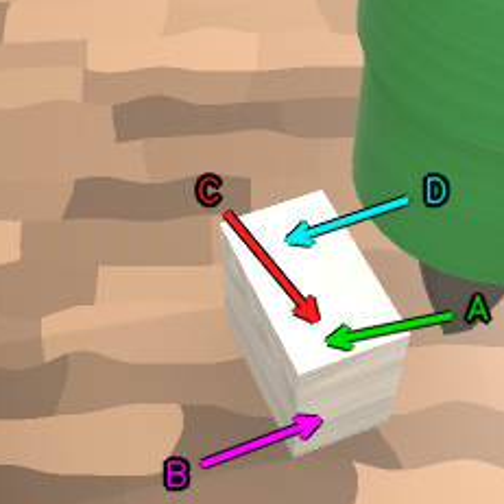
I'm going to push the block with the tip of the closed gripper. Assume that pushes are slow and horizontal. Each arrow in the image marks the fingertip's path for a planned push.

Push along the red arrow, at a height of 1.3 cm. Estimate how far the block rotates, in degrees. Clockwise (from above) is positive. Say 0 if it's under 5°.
9
